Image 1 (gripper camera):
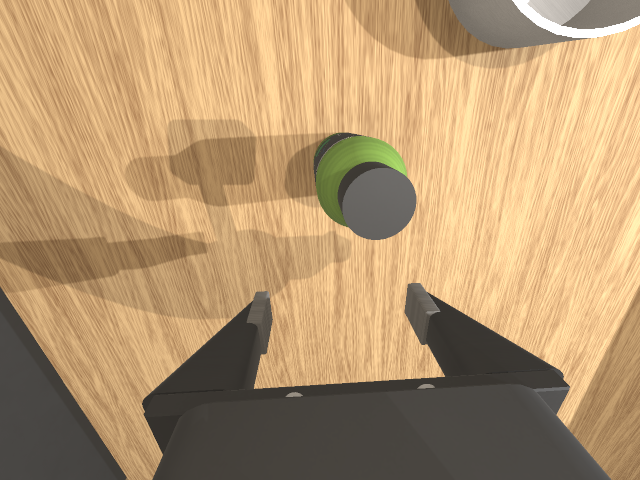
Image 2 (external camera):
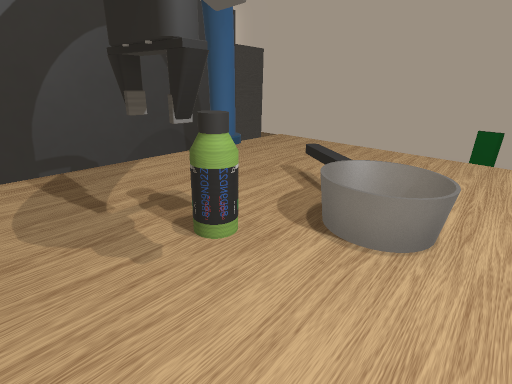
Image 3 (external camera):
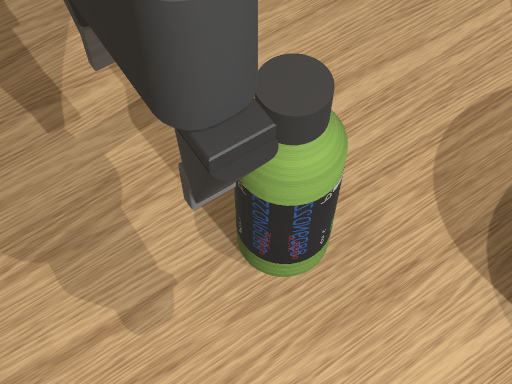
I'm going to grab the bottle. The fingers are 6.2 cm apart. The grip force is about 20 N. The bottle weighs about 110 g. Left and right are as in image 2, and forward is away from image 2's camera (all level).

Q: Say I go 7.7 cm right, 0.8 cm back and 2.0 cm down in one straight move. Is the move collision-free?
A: No.
